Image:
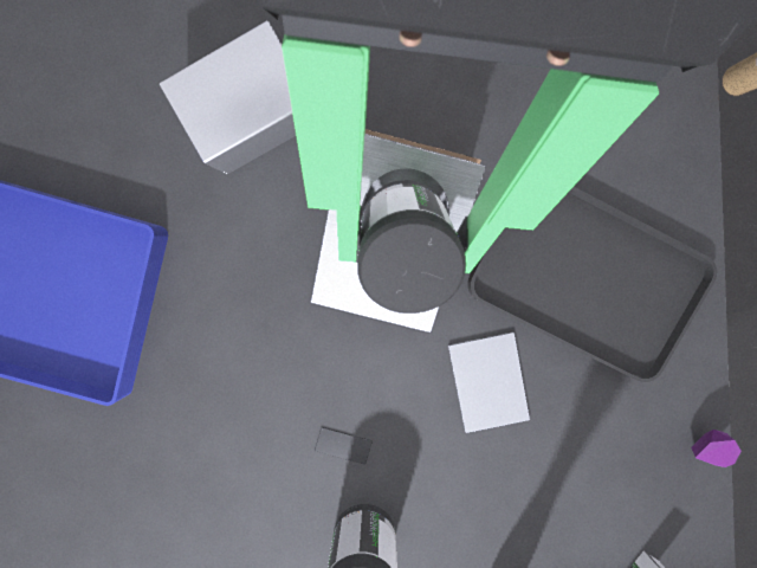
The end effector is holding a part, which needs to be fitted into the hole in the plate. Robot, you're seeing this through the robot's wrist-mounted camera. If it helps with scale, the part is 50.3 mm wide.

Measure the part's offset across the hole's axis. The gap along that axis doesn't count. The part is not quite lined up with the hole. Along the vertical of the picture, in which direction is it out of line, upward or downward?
Downward
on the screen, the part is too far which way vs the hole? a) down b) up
a
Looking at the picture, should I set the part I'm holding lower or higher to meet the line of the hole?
higher
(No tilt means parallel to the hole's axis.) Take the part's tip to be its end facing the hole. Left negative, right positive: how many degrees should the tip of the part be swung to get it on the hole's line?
4°
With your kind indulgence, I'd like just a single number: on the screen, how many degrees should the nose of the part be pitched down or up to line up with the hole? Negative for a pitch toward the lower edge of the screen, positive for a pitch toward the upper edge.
-9°
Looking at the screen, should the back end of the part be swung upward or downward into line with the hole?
upward
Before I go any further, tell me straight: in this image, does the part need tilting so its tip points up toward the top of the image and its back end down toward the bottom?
No
